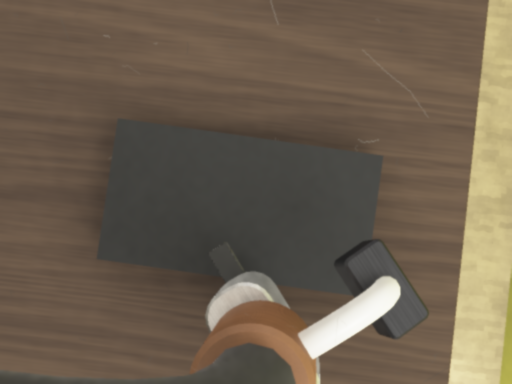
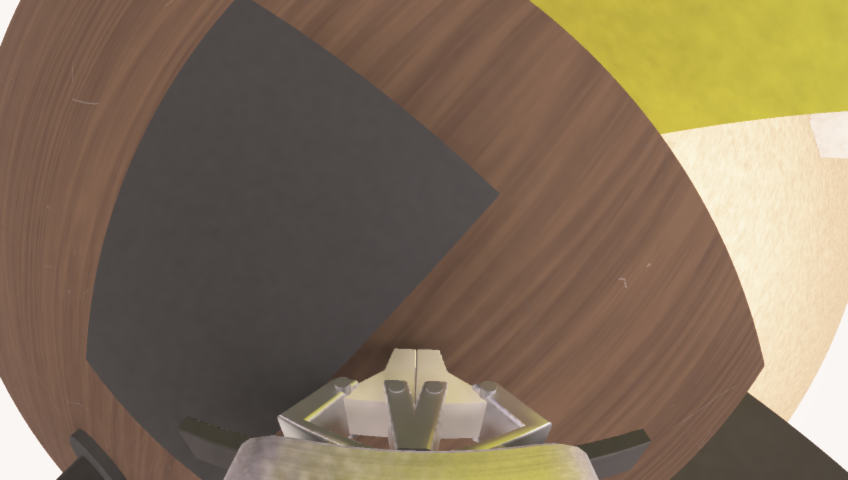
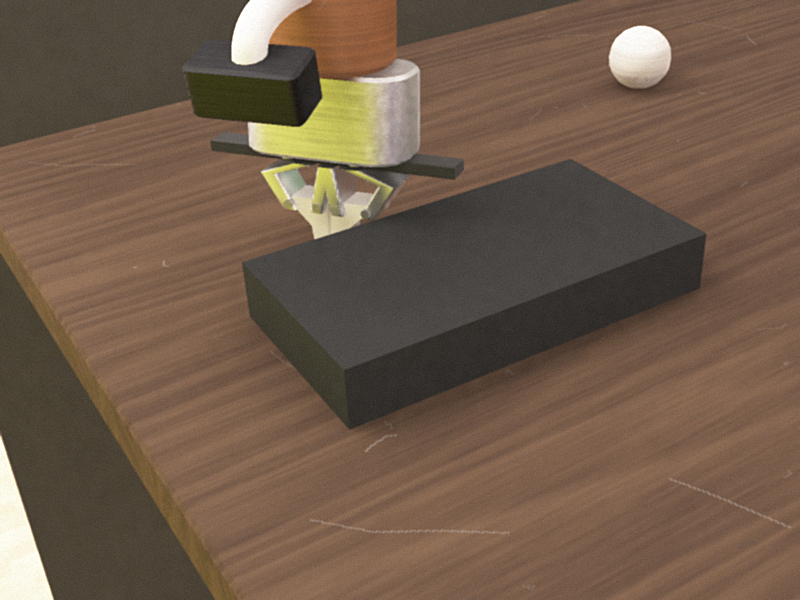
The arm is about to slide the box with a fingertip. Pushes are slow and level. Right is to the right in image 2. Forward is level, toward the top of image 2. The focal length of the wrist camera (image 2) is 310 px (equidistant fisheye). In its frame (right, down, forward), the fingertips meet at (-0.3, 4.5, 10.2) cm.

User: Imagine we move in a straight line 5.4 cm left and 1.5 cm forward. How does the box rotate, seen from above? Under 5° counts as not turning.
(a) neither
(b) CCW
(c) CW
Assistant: a
